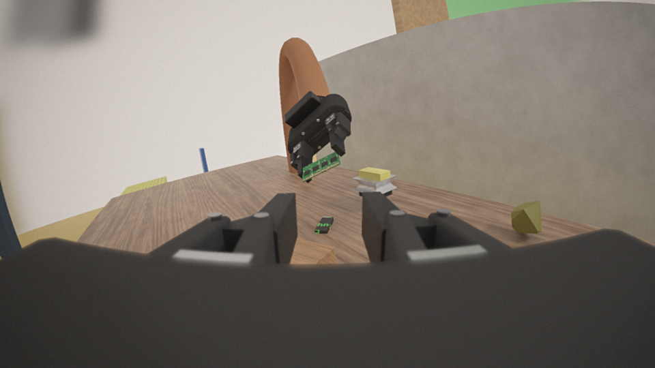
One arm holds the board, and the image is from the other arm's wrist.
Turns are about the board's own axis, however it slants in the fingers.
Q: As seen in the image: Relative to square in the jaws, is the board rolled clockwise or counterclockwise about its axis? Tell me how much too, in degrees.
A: Clockwise, 14°
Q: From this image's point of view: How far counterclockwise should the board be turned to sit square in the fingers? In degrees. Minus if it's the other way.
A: 14
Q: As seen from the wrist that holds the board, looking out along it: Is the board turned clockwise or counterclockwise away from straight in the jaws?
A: Counterclockwise
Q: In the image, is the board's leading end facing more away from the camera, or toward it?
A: Toward
